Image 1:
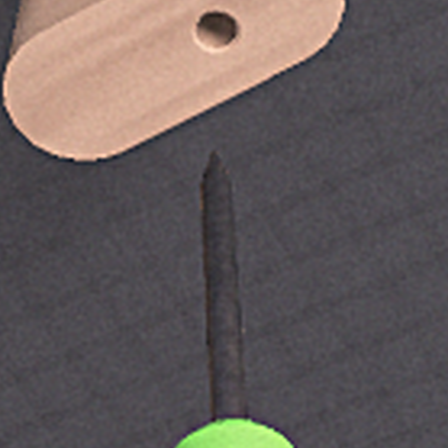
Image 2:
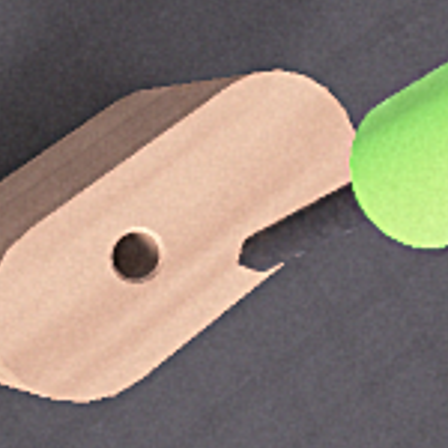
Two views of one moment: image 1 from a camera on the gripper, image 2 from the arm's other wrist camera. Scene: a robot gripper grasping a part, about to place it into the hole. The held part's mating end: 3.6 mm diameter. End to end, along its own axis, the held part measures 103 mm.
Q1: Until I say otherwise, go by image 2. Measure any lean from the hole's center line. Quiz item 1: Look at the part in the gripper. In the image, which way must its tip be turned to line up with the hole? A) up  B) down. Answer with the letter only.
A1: A
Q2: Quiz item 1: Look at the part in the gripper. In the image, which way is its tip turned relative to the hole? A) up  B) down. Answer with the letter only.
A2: B
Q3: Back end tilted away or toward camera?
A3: toward
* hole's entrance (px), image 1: (216, 32)
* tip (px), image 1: (214, 152)
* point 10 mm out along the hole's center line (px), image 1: (215, 73)
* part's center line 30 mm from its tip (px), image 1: (226, 368)
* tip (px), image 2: (240, 262)
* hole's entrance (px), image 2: (137, 255)
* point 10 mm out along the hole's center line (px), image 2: (172, 257)
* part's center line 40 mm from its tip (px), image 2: (419, 172)
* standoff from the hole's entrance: 2.7 cm
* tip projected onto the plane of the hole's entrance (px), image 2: (137, 255)
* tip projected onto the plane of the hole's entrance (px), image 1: (216, 32)
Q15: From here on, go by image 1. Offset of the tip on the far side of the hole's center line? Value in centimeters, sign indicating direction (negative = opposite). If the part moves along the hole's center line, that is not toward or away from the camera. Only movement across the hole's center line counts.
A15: 0.0
